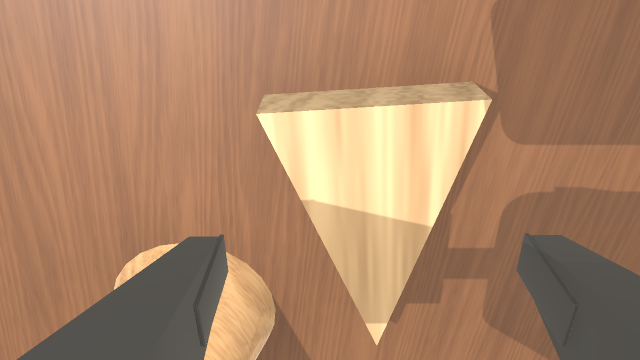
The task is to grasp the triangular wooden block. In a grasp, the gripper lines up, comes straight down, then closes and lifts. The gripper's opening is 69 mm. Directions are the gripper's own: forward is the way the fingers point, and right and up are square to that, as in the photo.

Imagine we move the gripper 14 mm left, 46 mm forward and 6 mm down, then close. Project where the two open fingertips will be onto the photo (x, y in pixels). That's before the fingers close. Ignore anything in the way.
(213, 185) and (421, 184)

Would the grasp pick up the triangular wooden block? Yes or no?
No

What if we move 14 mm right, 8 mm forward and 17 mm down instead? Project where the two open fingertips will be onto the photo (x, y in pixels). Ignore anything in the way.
(291, 287) and (551, 287)

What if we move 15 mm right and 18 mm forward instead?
(293, 213) and (550, 212)

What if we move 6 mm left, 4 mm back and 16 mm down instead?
(206, 314) and (490, 314)

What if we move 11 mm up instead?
(220, 212) and (529, 211)
